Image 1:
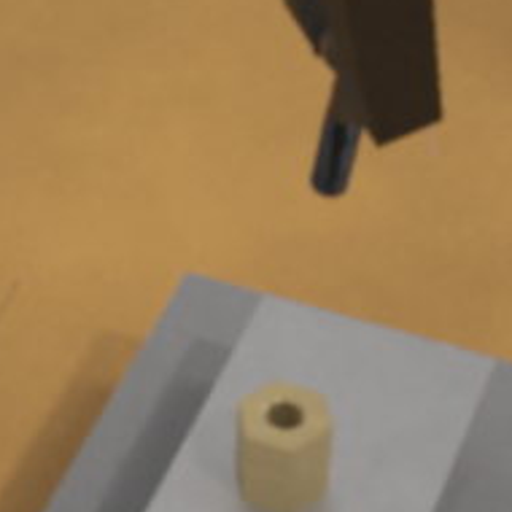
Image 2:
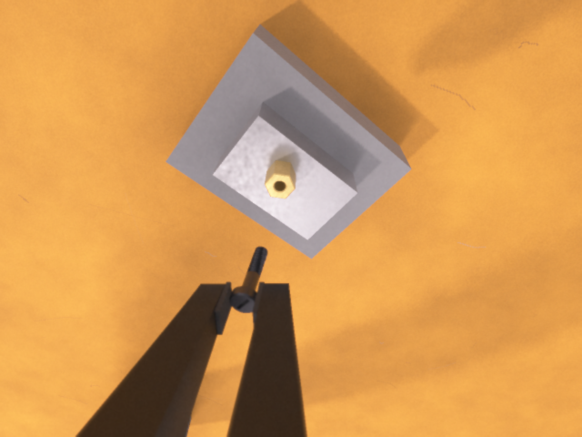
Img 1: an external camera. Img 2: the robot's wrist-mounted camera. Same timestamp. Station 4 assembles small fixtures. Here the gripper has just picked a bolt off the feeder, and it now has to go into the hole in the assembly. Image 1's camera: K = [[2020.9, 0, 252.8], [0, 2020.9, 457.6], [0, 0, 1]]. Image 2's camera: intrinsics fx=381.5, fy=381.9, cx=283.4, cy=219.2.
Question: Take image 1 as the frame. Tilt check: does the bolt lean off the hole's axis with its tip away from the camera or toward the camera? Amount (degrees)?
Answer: Away, 6°

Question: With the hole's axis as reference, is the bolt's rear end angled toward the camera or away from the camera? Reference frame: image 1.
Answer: Toward

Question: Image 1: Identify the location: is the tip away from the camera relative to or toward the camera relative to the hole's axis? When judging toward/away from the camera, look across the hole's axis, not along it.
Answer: Toward

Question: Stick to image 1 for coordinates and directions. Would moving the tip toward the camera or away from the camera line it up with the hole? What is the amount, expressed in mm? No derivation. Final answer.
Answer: Away, 2.4 mm

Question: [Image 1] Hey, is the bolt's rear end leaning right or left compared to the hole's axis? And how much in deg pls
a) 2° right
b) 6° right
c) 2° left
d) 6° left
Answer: b

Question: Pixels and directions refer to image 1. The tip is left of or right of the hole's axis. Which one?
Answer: Right

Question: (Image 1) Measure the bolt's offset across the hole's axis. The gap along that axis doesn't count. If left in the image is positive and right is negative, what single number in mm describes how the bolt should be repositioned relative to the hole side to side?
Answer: +2.8 mm
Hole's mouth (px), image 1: [284, 413]
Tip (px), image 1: [328, 184]
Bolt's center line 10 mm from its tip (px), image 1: [345, 113]
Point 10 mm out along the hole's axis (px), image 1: [289, 350]
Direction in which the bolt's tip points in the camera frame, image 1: [-0.14, 0.58, 0.80]
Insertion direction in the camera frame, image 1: [-0.03, 0.67, 0.74]
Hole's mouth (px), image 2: [279, 186]
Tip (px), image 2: [261, 250]
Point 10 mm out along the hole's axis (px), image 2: [278, 200]
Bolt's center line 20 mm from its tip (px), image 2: [243, 303]
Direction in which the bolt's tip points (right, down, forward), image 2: [0.19, -0.60, 0.78]
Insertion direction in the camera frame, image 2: [0.05, -0.56, 0.83]
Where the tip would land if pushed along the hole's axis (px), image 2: [271, 190]
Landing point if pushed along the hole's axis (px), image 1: [308, 430]
